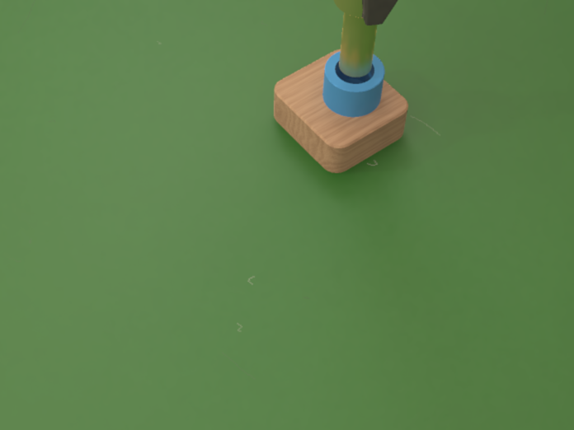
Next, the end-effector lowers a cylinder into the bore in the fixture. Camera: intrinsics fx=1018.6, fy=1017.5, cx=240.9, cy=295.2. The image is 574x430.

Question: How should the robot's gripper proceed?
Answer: It's lined up and straight, so push it straight in.
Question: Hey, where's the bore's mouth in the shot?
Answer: [354, 69]
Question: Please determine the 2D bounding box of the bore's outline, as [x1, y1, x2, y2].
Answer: [334, 55, 374, 84]
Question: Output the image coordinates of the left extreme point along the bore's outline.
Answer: [335, 67]
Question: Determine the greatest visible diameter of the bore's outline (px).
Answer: 40
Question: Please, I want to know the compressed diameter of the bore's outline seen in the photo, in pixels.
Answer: 28
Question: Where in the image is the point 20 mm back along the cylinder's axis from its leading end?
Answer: [358, 37]
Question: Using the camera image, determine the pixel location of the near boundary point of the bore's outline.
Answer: [353, 83]
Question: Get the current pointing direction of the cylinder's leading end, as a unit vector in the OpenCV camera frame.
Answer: [0.01, 0.53, 0.85]
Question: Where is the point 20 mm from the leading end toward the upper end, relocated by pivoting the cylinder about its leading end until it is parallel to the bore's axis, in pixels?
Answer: [358, 37]
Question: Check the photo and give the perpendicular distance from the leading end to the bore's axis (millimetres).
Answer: 1.0
